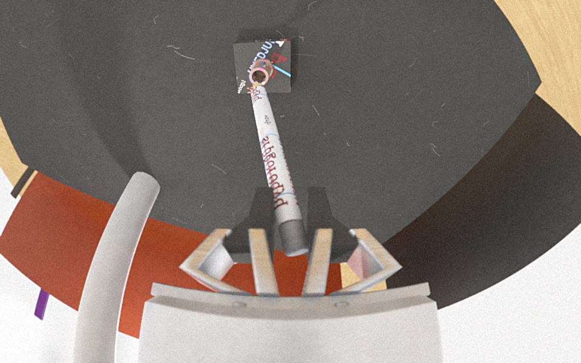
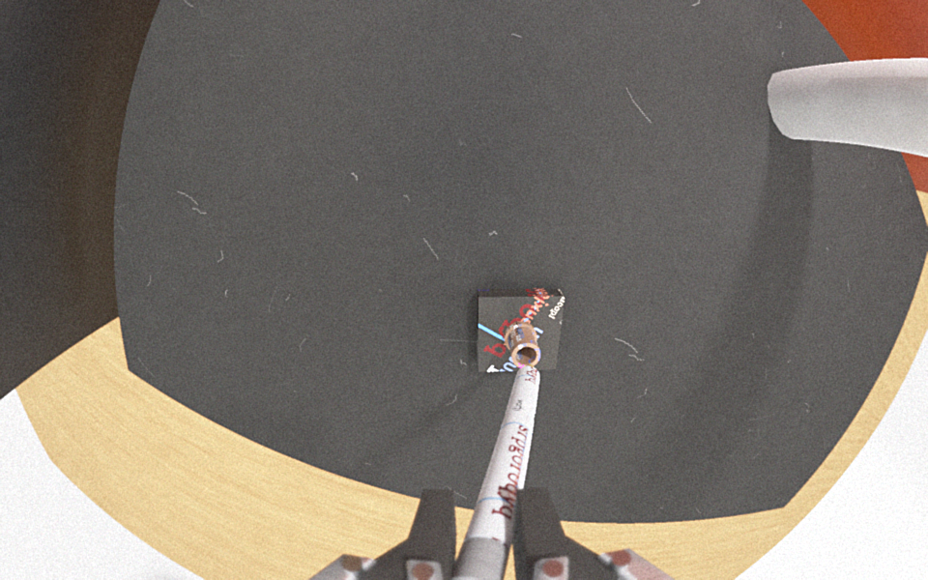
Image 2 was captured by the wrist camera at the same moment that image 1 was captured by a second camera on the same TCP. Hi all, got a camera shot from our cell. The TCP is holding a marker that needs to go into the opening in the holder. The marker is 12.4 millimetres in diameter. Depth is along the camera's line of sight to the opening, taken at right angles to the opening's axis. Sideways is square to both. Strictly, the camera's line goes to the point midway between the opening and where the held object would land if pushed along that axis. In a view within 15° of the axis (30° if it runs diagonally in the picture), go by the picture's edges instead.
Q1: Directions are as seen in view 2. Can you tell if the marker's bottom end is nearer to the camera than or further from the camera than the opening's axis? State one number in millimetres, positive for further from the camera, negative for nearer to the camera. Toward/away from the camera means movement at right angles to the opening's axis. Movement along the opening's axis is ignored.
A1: -1

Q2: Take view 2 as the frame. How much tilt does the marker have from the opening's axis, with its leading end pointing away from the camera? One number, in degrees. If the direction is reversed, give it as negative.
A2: 14.0

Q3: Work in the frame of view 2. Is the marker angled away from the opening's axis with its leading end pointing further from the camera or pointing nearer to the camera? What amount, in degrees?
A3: 14.0° further

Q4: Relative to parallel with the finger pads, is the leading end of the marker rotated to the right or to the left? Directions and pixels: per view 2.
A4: right

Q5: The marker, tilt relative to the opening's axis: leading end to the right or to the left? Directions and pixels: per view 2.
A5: right

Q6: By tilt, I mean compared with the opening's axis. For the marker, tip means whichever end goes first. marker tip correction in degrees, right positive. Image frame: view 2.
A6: -10.5
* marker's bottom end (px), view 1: (256, 81)
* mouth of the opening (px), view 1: (258, 76)
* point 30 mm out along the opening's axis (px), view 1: (253, 89)
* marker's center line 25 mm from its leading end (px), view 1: (259, 97)
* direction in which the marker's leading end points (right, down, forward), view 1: [-0.23, -0.82, 0.53]
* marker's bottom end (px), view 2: (530, 363)
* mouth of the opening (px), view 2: (526, 355)
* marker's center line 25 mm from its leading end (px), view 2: (526, 381)
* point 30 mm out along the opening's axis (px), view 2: (534, 384)
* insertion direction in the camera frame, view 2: [0.00, -0.34, 0.94]
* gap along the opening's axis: 10 mm
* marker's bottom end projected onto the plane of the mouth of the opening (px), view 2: (527, 354)
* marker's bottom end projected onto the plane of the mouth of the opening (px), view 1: (257, 77)
